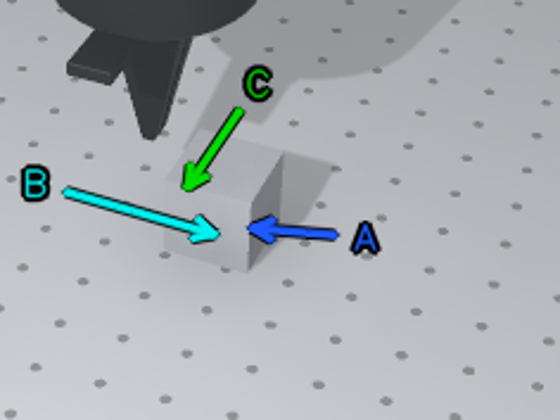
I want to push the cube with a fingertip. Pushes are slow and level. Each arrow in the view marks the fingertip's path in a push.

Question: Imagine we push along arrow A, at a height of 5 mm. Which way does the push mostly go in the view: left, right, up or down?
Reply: left

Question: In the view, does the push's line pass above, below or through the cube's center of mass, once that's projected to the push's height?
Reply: Through it

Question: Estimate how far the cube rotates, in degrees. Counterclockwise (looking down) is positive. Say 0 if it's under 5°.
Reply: 0
